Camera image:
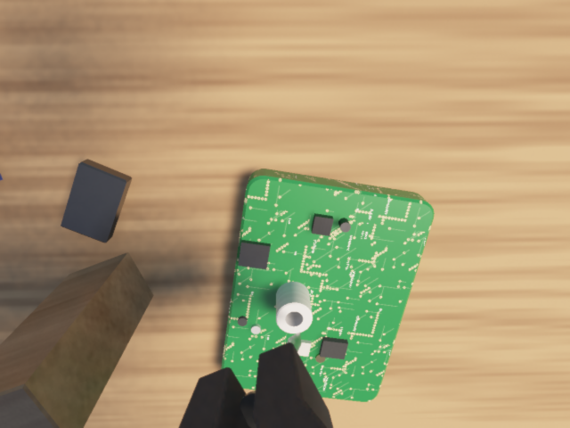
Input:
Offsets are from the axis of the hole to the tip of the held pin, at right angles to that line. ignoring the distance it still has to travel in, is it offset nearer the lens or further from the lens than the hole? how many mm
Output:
nearer the lens, 1.8 mm
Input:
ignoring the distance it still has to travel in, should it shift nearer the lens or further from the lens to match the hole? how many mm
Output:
further from the lens, 1.8 mm
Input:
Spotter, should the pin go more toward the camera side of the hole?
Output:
No
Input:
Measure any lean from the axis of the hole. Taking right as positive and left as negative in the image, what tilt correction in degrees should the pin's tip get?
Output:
-15.8°
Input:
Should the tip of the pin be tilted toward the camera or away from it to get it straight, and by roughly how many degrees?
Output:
Toward the camera, 11.8°
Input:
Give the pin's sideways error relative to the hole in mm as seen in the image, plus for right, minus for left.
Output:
+1.4 mm
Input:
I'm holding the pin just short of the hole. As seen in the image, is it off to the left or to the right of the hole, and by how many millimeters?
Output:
To the right, 1.4 mm
